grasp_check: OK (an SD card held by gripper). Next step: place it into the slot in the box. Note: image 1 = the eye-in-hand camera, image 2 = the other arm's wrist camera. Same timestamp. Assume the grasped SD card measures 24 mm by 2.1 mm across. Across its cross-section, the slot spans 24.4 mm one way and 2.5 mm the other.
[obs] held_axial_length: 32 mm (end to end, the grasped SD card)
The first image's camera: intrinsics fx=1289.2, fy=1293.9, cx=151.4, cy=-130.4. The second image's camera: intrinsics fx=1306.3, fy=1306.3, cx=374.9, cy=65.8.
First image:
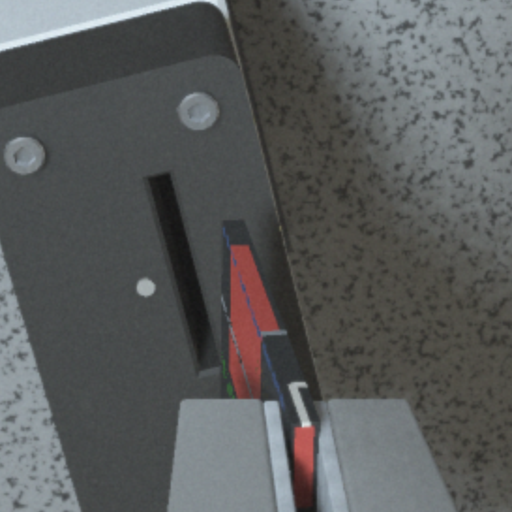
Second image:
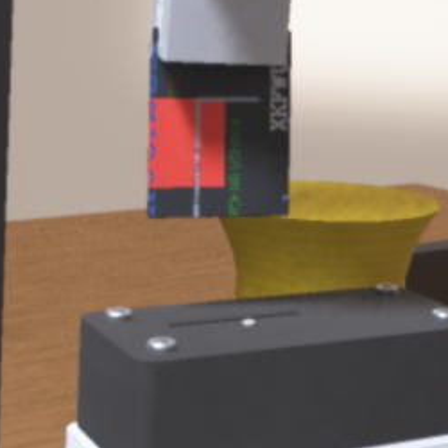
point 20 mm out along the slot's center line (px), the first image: x=199, y=384
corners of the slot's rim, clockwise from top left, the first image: x=148, y=180, x=170, y=174, x=221, y=368, x=200, y=373
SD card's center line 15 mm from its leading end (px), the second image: x=220, y=128
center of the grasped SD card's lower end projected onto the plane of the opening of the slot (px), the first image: x=216, y=248
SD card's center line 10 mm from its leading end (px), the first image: x=249, y=393
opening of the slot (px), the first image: x=185, y=276
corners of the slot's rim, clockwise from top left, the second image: x=167, y=321, x=297, y=309, x=304, y=312, x=172, y=325
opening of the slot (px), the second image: x=237, y=317
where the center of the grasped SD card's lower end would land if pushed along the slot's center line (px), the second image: x=214, y=312
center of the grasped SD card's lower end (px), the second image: x=218, y=216
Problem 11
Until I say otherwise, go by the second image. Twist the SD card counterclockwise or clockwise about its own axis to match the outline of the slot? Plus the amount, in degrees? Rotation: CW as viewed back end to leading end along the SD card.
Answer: 14° counterclockwise
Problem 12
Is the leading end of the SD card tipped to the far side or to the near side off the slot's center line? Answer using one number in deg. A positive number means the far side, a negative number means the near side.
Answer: -3
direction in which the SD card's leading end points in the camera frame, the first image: [-0.11, -0.20, 0.97]
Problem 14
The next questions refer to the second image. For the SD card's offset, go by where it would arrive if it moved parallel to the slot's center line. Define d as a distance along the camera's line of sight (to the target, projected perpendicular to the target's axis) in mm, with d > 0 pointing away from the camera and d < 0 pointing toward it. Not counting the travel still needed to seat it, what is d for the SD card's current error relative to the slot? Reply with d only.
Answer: 2.7
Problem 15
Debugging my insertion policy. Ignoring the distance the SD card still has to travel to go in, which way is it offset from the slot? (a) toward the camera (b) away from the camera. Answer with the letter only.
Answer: b
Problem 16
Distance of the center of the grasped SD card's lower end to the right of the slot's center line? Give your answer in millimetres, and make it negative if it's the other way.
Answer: -3.9
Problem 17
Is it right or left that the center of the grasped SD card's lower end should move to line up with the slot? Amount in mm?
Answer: 3.9 mm right
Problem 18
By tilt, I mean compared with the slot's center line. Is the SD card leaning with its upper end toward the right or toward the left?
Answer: Its upper end is leaning toward the left.
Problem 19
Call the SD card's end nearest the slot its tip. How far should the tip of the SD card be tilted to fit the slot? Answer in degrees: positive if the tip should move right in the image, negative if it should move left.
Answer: -2°
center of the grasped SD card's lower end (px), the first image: x=231, y=333
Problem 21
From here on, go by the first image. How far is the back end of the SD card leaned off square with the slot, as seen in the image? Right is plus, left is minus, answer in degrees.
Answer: 4°
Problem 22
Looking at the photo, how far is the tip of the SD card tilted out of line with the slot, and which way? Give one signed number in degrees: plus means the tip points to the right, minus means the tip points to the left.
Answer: -4°
